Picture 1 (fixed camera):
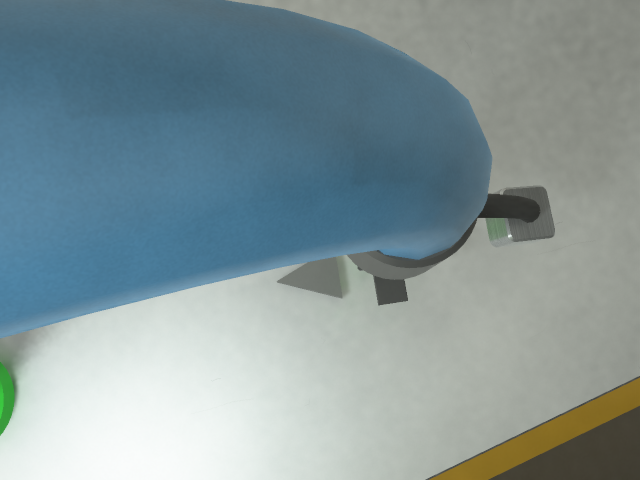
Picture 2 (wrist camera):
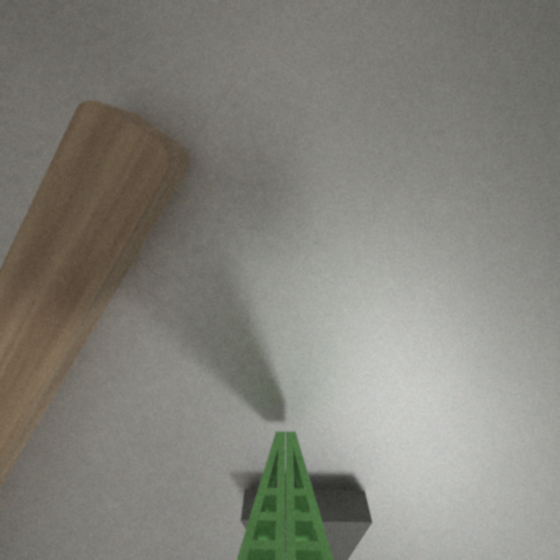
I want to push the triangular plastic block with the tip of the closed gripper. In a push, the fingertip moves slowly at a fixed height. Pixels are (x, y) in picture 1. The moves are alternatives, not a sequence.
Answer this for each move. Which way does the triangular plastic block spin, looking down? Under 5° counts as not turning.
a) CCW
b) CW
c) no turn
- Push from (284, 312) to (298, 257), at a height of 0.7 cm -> b
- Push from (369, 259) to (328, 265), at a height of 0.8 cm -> a
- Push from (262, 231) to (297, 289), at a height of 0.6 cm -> a
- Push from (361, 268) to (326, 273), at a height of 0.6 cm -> c
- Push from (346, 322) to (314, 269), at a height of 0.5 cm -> a
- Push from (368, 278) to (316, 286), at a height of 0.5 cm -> b
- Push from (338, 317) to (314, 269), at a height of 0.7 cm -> a
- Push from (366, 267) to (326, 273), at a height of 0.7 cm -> c
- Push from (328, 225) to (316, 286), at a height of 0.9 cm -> b
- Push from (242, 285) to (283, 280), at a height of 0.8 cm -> c
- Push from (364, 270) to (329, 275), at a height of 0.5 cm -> c
